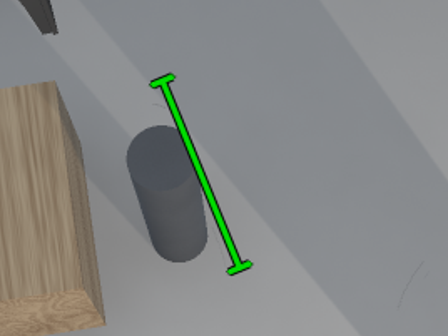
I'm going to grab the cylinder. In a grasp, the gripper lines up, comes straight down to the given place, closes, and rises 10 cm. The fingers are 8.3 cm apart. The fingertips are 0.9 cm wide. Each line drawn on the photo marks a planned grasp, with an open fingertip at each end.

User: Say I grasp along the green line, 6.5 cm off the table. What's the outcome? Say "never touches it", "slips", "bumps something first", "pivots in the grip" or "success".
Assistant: slips
